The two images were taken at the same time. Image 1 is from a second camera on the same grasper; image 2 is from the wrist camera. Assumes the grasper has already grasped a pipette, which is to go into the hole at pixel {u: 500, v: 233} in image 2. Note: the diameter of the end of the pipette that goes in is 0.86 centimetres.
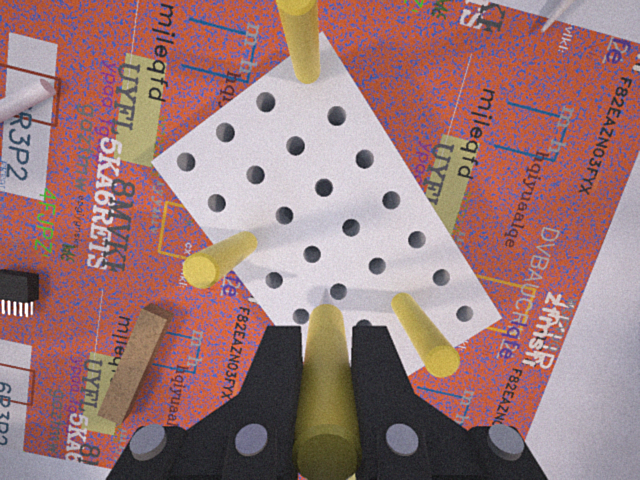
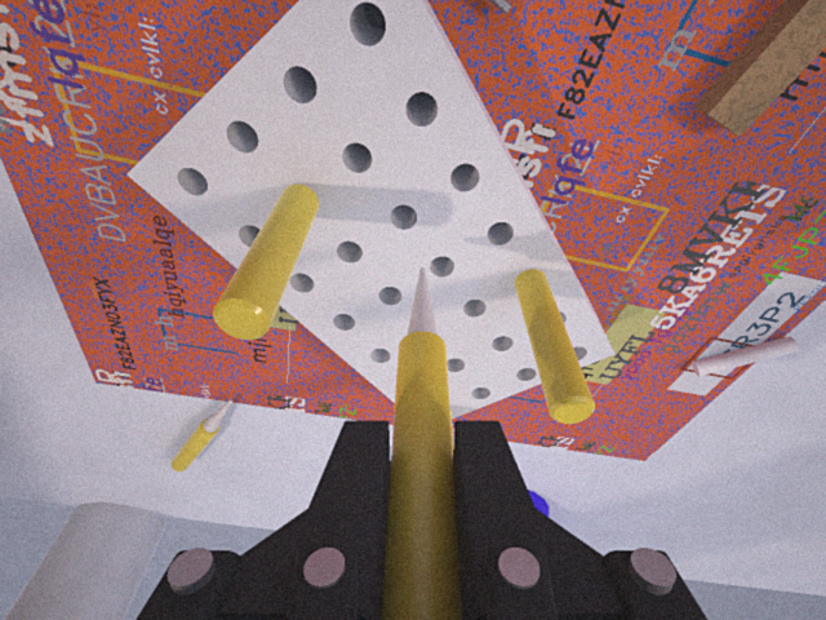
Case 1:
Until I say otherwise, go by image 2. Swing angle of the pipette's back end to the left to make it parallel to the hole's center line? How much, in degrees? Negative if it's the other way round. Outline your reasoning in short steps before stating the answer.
Tip at [422, 269]
50 mm back along its center line: [422, 399]
If it were straight, that would be at [422, 399]
The difference has a component of 0.0 px to the right
At about 4.54 px/mm, that's 0.0 / 4.54 = 0.0 mm
Its back end leans asin(0.0 / 50) = 0° that way
Final answer: 0
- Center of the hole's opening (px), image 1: [274, 280]
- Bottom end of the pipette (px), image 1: [326, 290]
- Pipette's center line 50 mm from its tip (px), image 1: [326, 340]
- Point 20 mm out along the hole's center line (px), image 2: [509, 266]
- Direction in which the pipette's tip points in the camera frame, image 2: [0.00, -0.66, 0.75]
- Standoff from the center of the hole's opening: 20.4 mm
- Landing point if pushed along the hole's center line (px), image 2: [422, 236]
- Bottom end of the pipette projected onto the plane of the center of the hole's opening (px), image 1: [326, 278]
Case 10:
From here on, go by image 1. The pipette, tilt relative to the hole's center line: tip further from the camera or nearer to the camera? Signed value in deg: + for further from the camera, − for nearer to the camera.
0
